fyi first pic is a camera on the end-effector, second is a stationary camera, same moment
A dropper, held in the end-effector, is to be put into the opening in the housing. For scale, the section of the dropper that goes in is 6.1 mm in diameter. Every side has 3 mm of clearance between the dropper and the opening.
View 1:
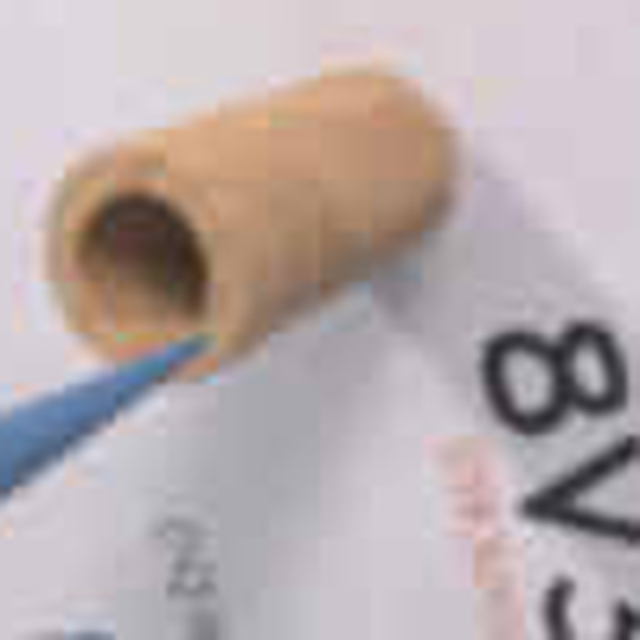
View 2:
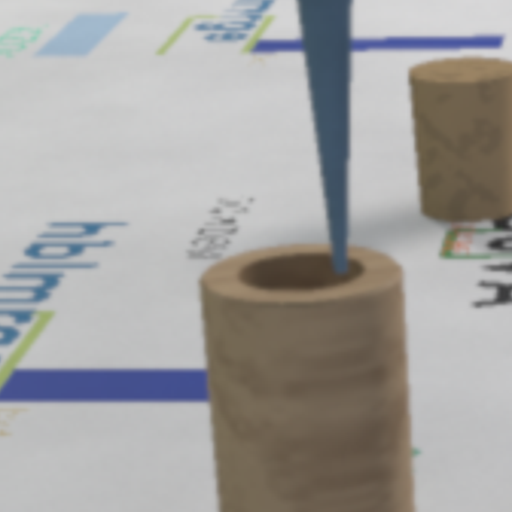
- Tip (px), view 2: (340, 270)
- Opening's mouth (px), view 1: (141, 268)
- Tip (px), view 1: (203, 341)
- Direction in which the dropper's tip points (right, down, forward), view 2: [0.03, 0.90, 0.43]
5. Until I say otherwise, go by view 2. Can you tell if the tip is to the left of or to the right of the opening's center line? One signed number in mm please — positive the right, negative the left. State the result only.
+3.7
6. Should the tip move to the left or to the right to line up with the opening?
Left
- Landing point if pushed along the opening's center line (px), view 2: (342, 291)
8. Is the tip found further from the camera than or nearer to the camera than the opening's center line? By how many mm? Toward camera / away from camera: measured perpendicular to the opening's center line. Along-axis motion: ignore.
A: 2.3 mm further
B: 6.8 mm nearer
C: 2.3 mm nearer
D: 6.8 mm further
B
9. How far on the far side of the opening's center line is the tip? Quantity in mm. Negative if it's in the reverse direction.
-6.8
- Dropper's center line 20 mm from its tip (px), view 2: (327, 49)
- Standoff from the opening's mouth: 2.0 mm
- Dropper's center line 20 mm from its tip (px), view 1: (37, 434)
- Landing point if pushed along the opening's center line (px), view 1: (217, 333)
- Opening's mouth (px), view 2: (300, 271)
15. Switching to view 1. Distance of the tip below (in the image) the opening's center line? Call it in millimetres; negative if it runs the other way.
+6.9
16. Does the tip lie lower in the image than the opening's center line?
Yes
